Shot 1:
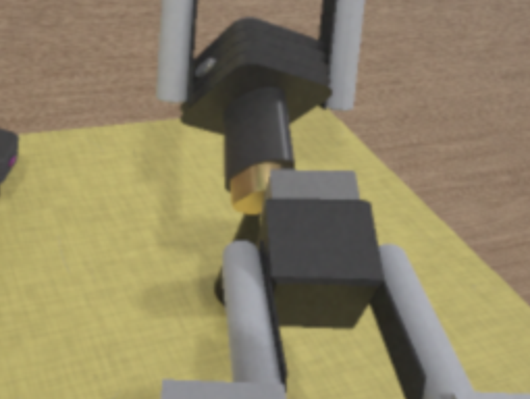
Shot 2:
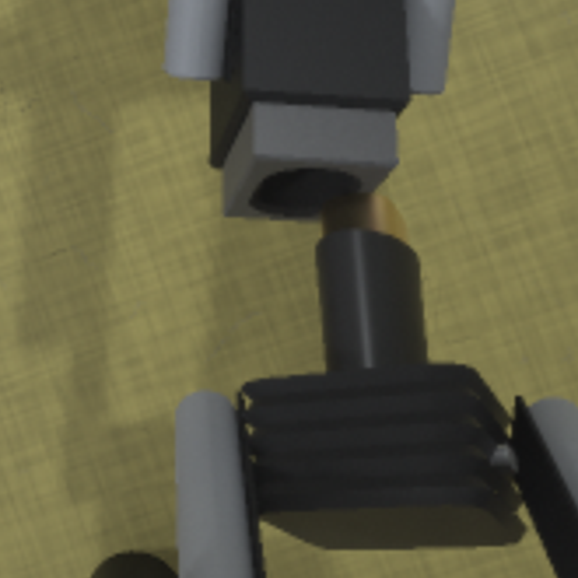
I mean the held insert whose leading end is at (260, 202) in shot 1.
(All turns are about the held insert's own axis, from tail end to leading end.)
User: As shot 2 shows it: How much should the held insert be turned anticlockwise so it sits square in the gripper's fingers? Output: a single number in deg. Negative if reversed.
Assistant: -24
